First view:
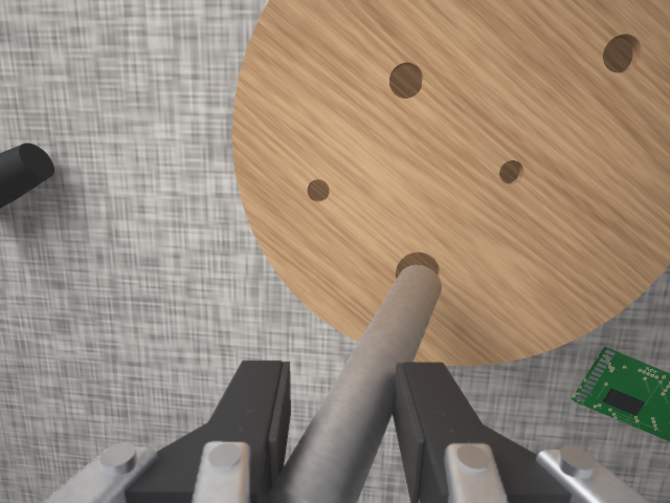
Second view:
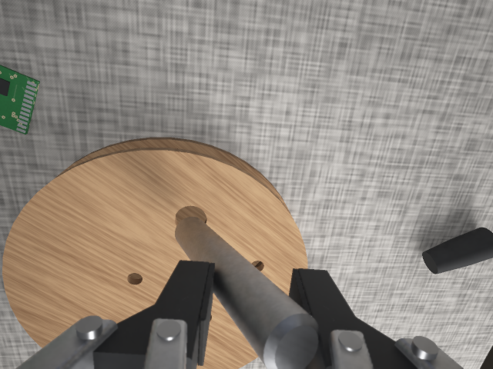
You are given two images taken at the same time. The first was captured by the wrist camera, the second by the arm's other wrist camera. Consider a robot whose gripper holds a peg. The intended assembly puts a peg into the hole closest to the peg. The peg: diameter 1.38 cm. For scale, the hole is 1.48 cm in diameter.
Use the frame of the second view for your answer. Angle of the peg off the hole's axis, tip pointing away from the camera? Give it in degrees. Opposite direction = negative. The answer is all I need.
15
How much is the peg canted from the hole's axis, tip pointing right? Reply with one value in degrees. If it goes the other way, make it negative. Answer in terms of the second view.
-17
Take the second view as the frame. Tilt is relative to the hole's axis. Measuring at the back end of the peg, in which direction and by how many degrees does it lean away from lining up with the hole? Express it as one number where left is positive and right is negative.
-17°
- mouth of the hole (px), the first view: (417, 273)
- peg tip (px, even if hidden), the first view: (420, 282)
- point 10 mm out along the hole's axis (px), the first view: (420, 282)
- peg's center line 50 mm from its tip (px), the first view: (365, 392)
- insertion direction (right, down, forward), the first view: [0.11, -0.23, 0.97]
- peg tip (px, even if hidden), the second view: (189, 230)
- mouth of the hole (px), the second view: (190, 219)
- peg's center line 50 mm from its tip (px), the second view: (234, 280)
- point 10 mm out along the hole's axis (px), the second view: (189, 231)
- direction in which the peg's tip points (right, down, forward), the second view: [-0.43, -0.16, 0.89]
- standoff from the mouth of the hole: 9.8 mm
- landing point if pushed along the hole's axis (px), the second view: (190, 219)
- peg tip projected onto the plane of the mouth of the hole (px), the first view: (417, 273)
